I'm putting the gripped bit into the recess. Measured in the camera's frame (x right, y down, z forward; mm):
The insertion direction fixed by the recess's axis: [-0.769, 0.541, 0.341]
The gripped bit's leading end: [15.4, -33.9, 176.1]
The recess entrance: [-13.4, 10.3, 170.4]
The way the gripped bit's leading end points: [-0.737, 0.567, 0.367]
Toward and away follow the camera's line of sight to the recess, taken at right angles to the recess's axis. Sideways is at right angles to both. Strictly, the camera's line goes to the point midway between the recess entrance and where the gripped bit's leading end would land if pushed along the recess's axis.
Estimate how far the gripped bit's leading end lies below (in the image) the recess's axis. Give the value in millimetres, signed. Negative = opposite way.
-18.3
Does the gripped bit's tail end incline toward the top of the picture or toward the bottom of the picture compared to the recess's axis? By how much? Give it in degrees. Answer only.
2° up
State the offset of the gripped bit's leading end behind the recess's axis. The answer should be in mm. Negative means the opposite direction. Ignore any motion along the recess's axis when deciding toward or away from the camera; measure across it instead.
23.1
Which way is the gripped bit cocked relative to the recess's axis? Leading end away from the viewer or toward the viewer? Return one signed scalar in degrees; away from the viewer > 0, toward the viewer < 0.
1
